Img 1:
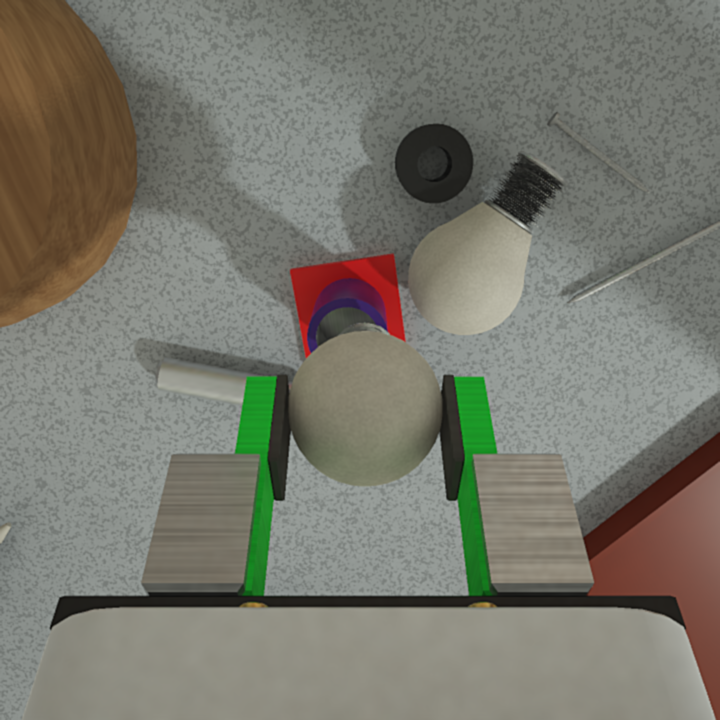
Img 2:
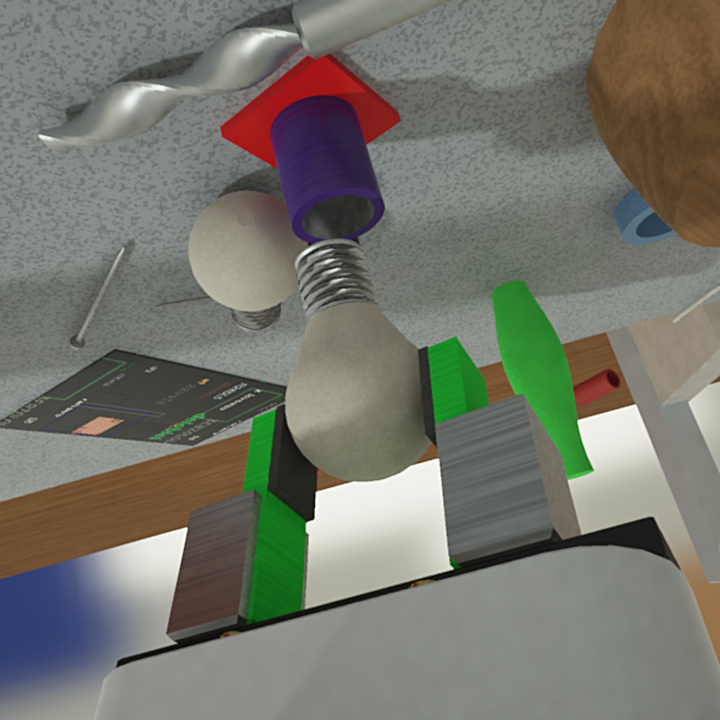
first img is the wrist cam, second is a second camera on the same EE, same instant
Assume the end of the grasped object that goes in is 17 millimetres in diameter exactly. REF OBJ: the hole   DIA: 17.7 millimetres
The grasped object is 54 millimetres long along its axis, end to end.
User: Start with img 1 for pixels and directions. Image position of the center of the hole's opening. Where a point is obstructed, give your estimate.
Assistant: (347, 337)

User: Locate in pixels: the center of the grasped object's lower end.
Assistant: (364, 351)

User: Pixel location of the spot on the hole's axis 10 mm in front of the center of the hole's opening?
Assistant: (346, 348)

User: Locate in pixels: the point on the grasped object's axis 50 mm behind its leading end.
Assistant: (365, 434)

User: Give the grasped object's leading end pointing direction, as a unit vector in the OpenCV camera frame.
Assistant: [0.00, -0.35, 0.94]

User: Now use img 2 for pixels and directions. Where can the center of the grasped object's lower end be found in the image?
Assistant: (328, 257)

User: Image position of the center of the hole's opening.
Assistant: (338, 217)

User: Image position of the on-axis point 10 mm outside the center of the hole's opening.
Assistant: (348, 253)

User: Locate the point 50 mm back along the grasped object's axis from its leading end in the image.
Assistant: (376, 460)

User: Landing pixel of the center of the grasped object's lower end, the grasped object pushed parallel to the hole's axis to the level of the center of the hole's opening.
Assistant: (320, 224)

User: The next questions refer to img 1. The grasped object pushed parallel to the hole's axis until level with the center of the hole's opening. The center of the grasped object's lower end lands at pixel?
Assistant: (364, 341)

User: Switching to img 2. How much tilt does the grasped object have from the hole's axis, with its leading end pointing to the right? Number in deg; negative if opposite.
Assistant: 1

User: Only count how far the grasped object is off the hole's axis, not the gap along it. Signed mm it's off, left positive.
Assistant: 4.7 mm

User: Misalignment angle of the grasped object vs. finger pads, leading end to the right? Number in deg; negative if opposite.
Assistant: 0

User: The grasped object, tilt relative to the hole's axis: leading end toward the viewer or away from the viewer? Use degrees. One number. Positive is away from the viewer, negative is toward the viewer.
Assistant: 1

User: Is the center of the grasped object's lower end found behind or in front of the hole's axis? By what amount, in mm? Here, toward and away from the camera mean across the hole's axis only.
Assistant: behind, 0.8 mm

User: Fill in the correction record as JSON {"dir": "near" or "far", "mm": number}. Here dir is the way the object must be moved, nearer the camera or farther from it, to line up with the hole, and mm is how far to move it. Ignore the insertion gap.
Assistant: {"dir": "near", "mm": 0.8}

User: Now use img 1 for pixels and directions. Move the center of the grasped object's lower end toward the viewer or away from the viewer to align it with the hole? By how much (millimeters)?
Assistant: toward, 0.8 mm

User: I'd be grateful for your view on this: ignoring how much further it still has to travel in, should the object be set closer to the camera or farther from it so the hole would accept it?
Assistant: closer
